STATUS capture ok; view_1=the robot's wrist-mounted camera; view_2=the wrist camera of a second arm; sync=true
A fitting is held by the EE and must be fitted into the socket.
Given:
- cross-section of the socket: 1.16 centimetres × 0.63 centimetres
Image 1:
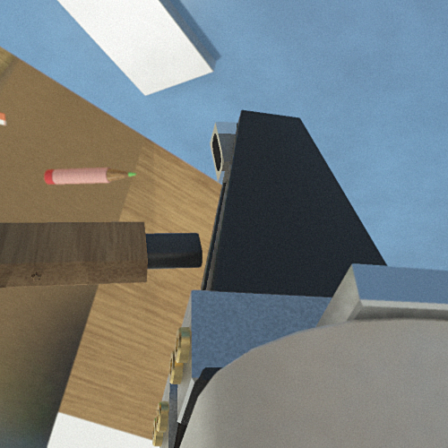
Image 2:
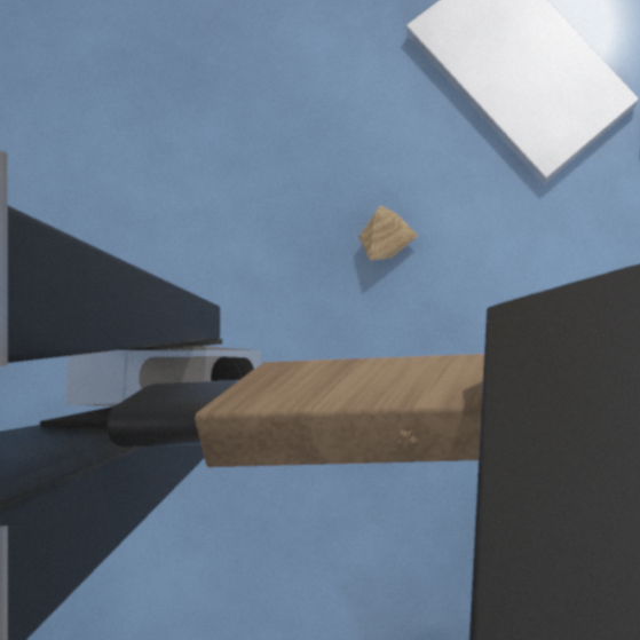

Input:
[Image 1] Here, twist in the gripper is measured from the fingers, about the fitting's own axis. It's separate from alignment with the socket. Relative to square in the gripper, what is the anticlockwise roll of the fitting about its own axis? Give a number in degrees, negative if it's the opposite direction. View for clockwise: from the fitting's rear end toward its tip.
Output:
-31
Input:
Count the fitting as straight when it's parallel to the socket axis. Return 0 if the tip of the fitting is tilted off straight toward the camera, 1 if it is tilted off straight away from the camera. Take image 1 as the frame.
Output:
0
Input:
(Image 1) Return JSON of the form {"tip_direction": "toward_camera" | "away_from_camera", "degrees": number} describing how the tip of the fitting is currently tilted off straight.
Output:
{"tip_direction": "toward_camera", "degrees": 4}
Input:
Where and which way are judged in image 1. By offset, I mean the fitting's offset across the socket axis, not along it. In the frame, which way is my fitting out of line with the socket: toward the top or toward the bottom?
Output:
bottom
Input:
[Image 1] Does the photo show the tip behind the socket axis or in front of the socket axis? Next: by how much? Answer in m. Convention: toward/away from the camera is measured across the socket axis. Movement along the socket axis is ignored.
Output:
0.0234 m in front
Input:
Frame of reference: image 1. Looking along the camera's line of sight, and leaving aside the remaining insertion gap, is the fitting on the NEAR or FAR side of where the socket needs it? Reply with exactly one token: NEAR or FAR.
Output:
NEAR
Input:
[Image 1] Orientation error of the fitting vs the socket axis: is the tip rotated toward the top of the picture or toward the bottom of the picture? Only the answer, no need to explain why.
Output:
Down
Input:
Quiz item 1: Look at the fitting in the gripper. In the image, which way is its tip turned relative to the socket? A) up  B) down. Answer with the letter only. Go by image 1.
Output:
B
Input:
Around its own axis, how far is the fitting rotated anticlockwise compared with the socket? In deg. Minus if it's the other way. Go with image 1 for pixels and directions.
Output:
+23
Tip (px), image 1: [199, 249]
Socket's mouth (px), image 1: [216, 152]
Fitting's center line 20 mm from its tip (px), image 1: [109, 251]
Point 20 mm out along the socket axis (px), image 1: [142, 152]
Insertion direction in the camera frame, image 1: [0.93, -0.02, 0.36]
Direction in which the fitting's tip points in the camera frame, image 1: [0.96, 0.01, 0.30]
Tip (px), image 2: [136, 414]
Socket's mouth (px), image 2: [233, 376]
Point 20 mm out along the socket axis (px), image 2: [350, 376]
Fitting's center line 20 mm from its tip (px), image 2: [304, 408]
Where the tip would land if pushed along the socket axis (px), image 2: [55, 413]
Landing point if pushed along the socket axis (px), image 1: [242, 247]
